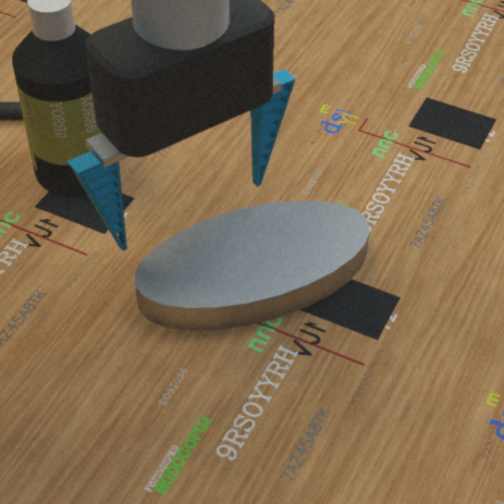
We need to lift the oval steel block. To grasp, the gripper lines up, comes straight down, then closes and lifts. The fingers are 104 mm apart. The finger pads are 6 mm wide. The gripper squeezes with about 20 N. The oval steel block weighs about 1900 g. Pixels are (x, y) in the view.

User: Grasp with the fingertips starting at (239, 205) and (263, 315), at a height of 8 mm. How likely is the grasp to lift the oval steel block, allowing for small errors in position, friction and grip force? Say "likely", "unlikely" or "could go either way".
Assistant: could go either way
